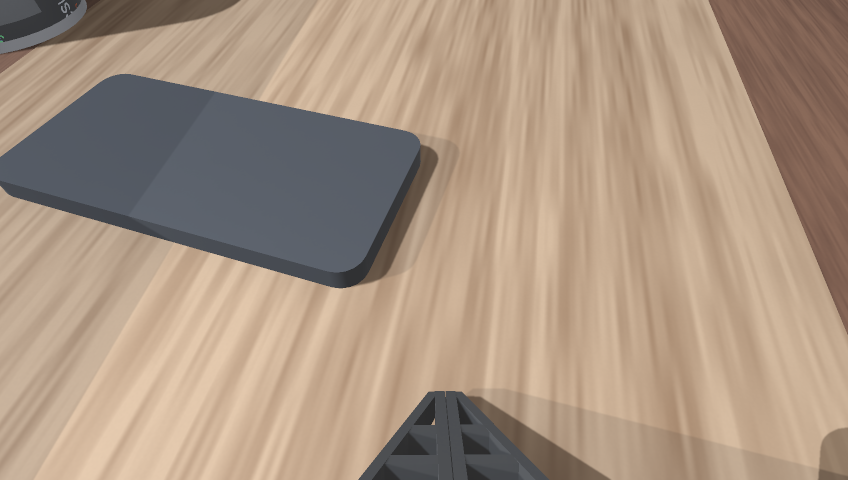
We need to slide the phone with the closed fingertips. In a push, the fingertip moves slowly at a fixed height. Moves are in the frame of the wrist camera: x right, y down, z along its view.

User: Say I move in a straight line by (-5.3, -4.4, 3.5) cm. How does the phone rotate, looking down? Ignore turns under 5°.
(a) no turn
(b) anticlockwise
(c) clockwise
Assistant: b

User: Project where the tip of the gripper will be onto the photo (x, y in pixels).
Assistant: (275, 228)

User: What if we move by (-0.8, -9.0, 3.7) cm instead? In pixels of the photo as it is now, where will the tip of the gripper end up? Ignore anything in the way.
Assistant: (416, 87)

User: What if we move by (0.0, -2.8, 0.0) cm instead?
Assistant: (444, 288)
